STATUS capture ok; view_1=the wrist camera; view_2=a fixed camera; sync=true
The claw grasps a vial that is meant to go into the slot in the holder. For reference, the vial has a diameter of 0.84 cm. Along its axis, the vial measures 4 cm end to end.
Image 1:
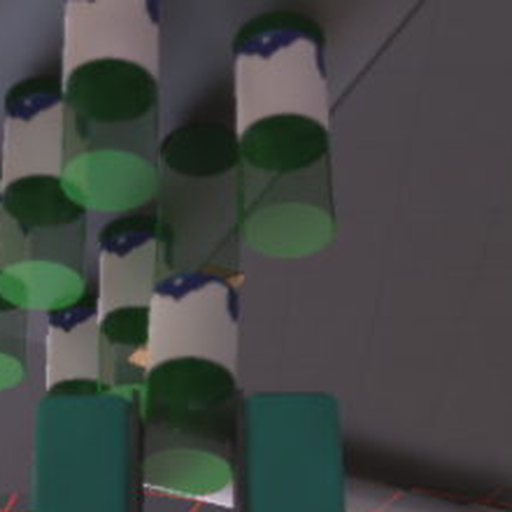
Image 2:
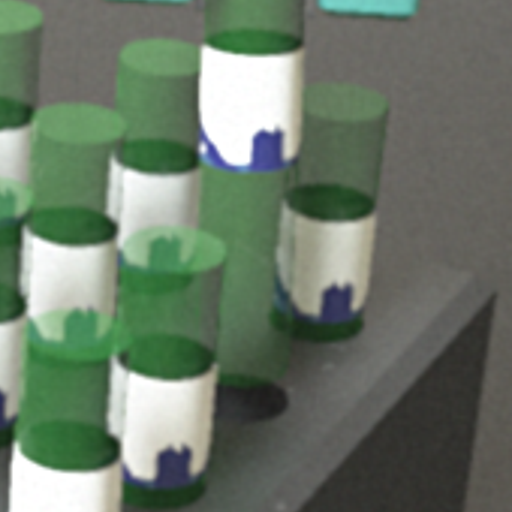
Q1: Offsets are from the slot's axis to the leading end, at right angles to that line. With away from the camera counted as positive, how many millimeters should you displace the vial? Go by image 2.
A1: -2 mm
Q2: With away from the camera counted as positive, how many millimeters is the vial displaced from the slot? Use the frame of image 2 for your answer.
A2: 2 mm
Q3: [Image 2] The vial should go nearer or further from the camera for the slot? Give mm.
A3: Nearer, 2 mm.
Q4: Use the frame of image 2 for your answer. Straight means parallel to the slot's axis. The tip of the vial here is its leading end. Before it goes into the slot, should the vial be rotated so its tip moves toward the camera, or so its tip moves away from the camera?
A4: It should be rotated so its tip moves away from the camera.
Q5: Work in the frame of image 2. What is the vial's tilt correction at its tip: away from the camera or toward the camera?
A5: The tip needs 5° away from the camera.
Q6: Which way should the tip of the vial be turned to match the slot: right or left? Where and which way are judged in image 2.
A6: Left
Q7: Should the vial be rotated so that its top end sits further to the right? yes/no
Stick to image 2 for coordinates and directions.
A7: yes
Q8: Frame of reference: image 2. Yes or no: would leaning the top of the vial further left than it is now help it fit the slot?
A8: no
